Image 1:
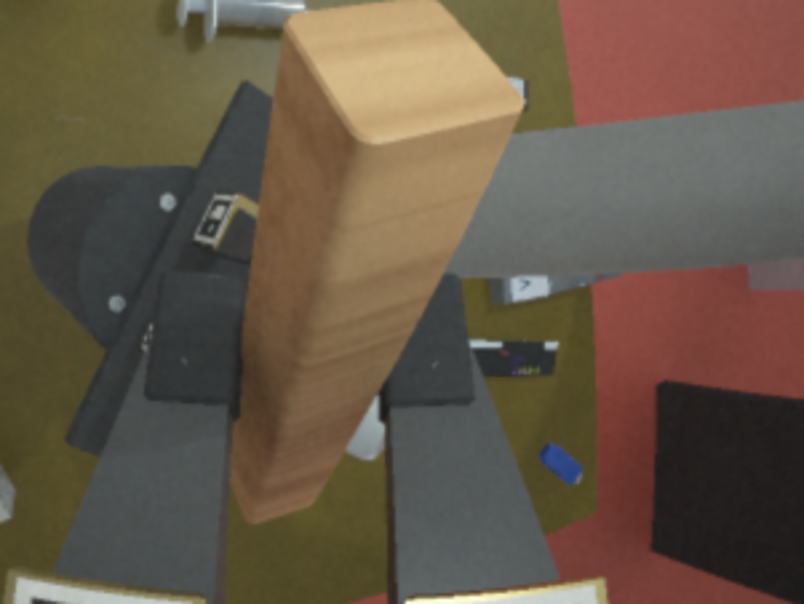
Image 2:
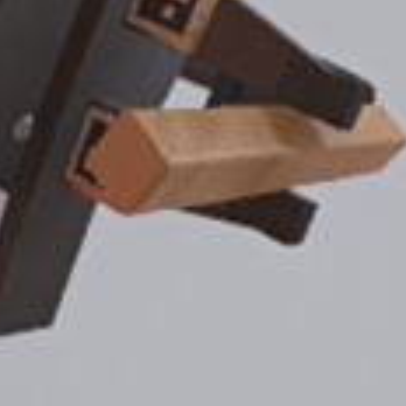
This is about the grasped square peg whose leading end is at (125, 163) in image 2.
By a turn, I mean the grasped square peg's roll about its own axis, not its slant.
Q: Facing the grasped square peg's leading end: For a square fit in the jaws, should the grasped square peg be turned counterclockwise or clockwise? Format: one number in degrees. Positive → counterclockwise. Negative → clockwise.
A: 24
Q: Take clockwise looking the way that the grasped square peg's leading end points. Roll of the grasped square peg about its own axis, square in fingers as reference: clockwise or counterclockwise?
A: counterclockwise
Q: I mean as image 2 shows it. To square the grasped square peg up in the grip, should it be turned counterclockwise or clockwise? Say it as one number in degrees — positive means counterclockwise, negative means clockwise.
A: 24
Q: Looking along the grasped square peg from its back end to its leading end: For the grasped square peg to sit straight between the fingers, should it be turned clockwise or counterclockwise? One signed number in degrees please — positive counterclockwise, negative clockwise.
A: -24
